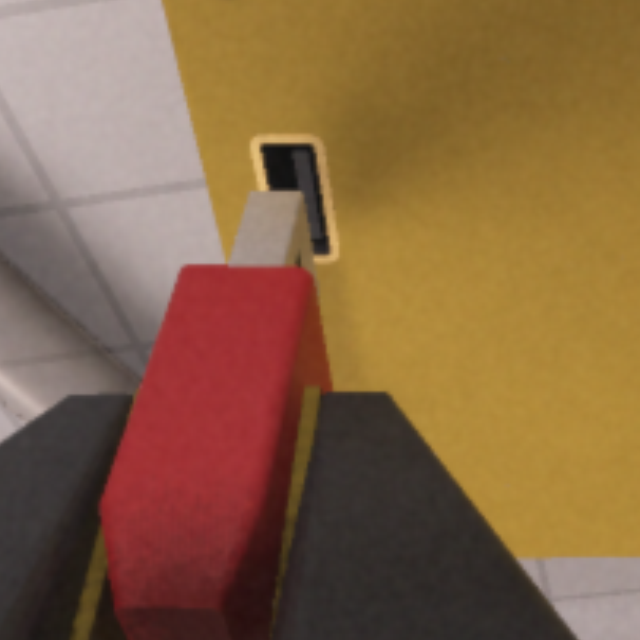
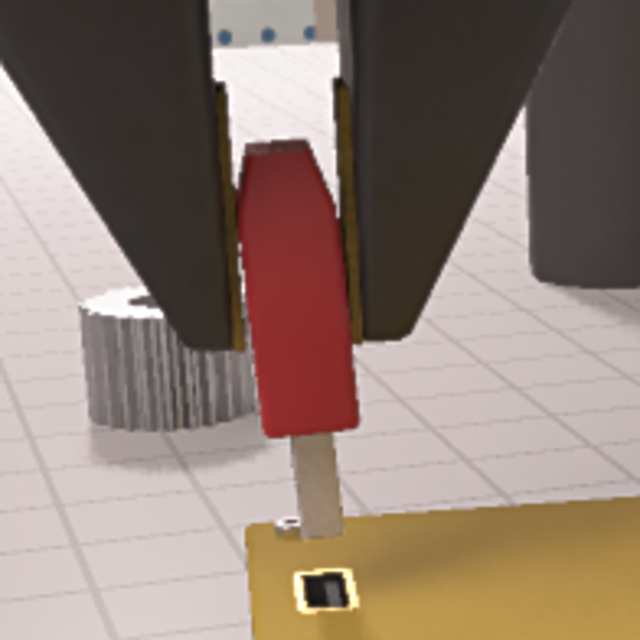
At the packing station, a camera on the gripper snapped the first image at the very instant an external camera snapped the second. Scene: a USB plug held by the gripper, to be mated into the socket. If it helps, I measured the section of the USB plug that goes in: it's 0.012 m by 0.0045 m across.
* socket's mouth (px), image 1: x=296, y=201
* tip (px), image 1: x=287, y=247
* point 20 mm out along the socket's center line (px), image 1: x=271, y=353
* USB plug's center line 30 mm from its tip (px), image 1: x=219, y=515
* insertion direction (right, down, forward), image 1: [-0.02, -0.77, 0.63]
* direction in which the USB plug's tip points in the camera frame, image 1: [0.02, -0.77, 0.64]
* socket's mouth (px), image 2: x=325, y=590
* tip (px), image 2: x=321, y=523
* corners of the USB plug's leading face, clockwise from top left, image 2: x=298, y=510, x=338, y=506, x=345, y=536, x=303, y=541
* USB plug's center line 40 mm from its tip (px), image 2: x=279, y=158
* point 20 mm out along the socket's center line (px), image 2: x=314, y=415
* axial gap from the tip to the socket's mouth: 8 mm
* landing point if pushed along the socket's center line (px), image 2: x=325, y=588
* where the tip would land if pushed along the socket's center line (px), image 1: x=296, y=195

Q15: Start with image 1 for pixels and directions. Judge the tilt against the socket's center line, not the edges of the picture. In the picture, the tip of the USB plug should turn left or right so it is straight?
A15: left

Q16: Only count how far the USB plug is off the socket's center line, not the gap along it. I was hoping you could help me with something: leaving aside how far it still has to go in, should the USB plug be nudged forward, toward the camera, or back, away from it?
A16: back

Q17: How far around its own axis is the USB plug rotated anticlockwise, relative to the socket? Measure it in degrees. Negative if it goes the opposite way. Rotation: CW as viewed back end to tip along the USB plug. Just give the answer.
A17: 0
